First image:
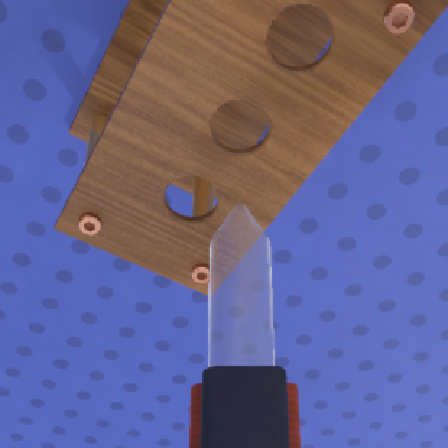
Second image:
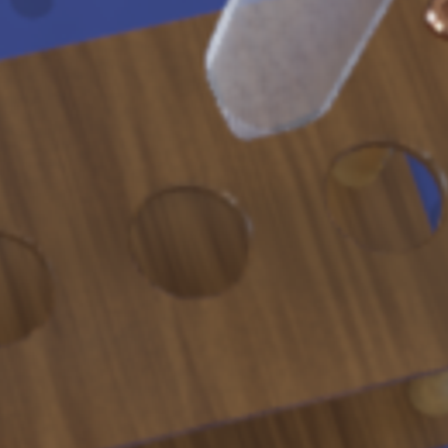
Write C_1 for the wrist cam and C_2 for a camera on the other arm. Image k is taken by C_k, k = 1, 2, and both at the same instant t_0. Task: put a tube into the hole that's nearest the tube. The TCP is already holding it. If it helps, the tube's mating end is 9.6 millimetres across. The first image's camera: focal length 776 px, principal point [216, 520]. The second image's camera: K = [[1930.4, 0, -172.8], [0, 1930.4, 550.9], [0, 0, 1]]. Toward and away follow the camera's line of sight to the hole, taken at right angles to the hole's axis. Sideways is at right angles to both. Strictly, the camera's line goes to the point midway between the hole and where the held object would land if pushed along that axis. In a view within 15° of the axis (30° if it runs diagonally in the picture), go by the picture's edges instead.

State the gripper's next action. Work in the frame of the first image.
It's lined up and straight, so guide it straight in.
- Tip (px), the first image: [239, 210]
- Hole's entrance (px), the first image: [240, 128]
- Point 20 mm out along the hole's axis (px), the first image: [241, 206]
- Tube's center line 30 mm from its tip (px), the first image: [241, 354]
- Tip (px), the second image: [245, 124]
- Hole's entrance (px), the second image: [191, 240]
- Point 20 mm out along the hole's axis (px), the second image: [244, 134]
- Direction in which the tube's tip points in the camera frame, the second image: [-0.02, 0.24, 0.97]
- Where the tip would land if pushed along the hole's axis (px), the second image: [190, 236]
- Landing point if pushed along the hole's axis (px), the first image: [239, 127]
